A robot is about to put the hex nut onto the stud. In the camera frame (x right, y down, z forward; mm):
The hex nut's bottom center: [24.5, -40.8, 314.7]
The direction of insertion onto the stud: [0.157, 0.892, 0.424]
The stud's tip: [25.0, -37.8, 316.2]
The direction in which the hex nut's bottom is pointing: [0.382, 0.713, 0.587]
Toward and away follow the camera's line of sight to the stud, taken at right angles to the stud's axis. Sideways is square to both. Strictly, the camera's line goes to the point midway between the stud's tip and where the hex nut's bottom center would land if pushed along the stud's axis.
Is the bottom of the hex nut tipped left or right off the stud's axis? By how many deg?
right, 13.3°
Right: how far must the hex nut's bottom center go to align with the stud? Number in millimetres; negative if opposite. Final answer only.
0.0
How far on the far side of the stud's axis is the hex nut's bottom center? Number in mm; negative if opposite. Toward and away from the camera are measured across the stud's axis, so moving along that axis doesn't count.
-0.1
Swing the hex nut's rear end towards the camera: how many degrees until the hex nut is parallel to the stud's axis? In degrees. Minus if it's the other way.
-13.7
